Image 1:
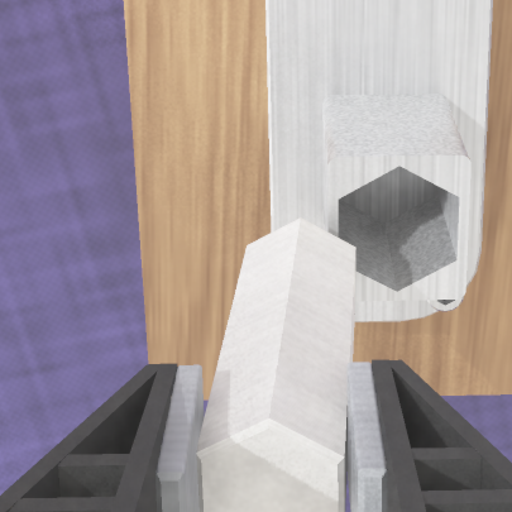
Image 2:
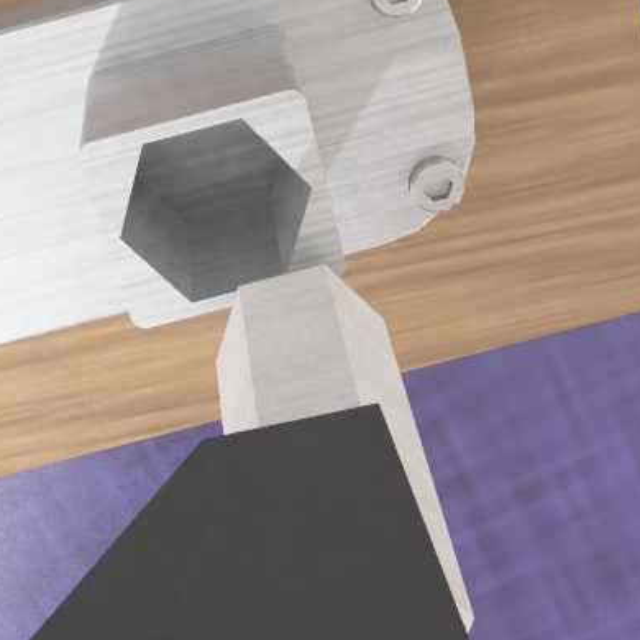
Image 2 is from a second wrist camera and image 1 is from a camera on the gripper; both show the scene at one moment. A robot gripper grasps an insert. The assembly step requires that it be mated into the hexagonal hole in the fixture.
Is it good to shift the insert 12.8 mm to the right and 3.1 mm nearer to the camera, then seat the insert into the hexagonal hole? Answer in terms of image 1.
No. Swing the insert's tail end 4° to the right, pivoting on its tip. Then make that move, and guide it straight in.
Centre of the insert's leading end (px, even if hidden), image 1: [301, 272]
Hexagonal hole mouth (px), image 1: [398, 230]
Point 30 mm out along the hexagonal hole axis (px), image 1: [423, 353]
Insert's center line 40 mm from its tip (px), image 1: [274, 463]
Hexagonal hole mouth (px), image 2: [215, 213]
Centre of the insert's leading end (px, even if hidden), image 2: [298, 337]
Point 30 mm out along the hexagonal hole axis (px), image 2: [230, 354]
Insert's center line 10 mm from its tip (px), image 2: [310, 392]
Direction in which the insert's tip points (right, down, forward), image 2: [-0.11, -0.56, 0.82]
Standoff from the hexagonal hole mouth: 2.8 mm
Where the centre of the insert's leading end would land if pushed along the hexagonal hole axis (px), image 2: [296, 324]
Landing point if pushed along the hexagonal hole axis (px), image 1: [301, 262]
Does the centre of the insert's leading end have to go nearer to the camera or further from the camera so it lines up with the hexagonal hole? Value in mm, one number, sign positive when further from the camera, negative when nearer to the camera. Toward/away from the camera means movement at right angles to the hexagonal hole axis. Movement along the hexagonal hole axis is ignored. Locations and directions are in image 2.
-11.9
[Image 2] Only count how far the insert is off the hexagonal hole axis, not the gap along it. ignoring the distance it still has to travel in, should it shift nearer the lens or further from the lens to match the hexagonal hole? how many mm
nearer the lens, 11.9 mm
